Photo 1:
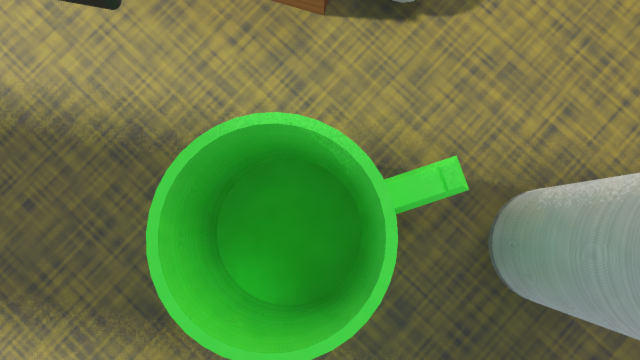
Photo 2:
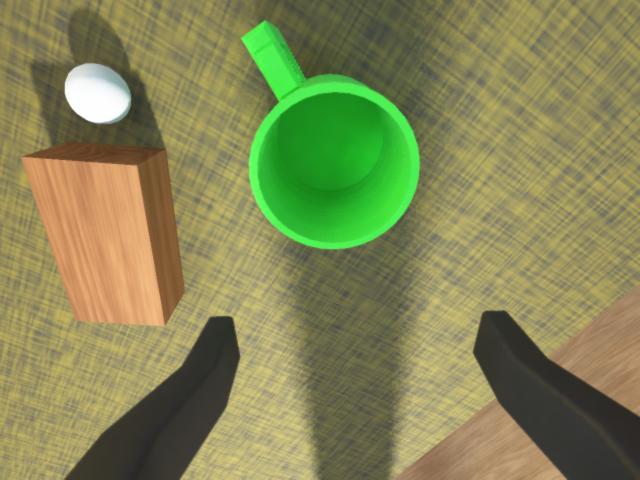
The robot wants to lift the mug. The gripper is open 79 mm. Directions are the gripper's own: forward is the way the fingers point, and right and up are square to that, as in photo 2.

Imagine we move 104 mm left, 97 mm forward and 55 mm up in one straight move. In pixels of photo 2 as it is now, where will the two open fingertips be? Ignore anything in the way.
(59, 125) and (213, 120)

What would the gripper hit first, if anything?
The mug
